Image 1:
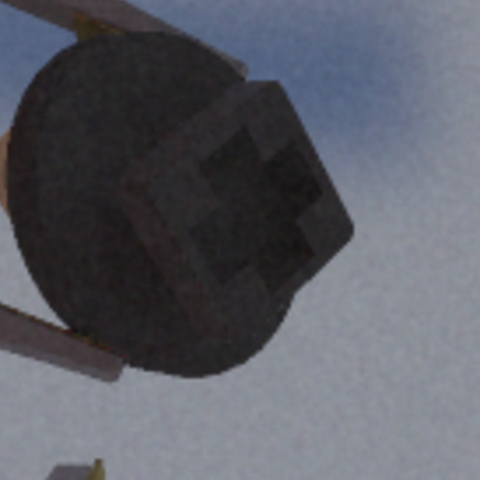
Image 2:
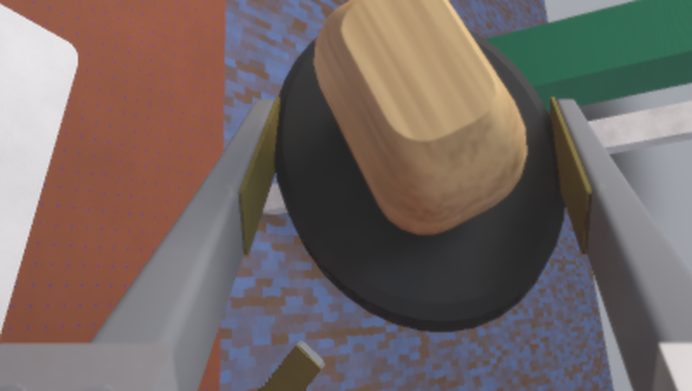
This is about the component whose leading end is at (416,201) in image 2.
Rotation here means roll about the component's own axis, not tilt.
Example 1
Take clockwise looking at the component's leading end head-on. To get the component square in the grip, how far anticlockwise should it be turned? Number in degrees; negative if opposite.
+27.3

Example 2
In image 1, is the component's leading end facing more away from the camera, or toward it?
toward

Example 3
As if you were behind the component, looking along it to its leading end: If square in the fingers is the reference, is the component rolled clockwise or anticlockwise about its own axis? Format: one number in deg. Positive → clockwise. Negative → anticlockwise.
-27.3
